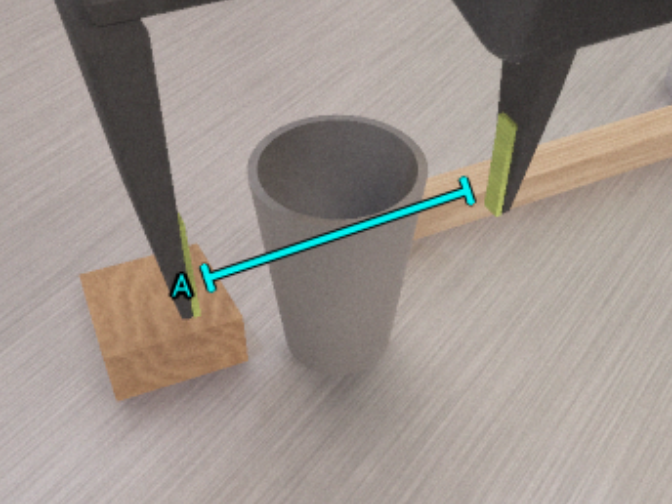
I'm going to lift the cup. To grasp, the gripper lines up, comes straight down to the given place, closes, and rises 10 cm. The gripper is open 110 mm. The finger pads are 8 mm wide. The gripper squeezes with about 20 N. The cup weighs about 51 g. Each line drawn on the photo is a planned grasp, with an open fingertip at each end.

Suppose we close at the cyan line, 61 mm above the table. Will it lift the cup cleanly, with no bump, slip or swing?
Yes.
